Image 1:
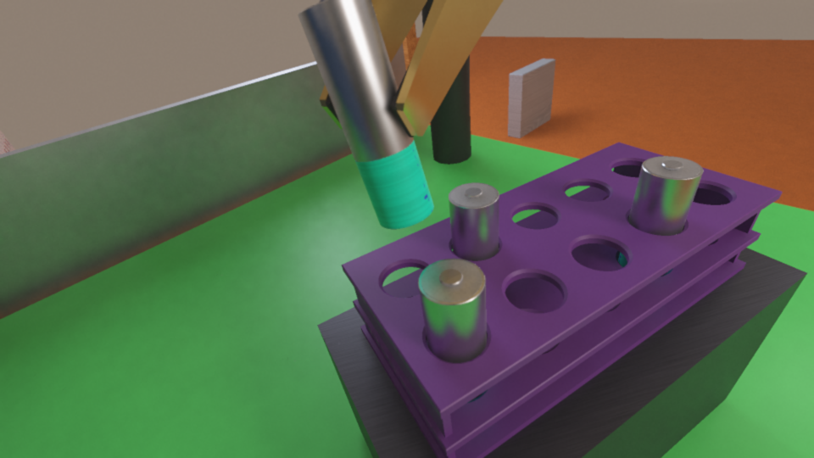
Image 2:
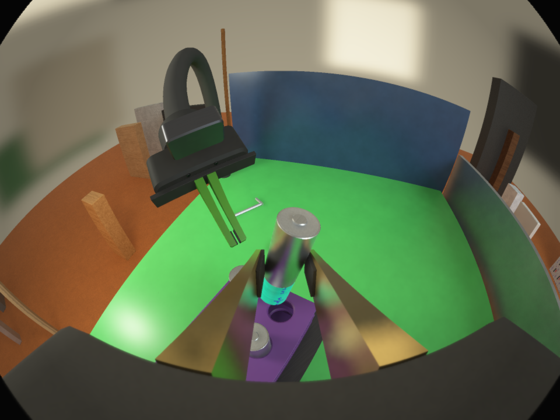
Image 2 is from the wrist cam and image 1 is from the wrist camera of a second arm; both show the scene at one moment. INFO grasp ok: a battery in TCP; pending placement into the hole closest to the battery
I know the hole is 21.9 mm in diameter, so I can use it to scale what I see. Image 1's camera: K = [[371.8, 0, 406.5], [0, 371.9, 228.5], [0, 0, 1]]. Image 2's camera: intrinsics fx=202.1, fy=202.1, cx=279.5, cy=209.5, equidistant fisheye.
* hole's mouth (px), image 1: (406, 277)
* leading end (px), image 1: (406, 214)
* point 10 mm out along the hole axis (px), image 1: (403, 259)
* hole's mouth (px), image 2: (280, 309)
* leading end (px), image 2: (273, 292)
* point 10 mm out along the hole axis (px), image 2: (280, 305)
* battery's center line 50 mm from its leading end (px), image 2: (289, 248)
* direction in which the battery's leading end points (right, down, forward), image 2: [-0.20, 0.76, 0.62]
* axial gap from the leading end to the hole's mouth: 33.6 mm
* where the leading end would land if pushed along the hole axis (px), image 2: (274, 309)
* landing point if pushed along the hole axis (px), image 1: (417, 281)
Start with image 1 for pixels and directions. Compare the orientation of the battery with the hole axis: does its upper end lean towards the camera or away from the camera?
away
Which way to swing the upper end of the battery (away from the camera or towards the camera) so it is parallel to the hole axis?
towards
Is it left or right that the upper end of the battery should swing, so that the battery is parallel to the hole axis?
right
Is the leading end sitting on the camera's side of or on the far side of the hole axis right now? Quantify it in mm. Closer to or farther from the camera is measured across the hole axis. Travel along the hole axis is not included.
camera's side, 3.5 mm
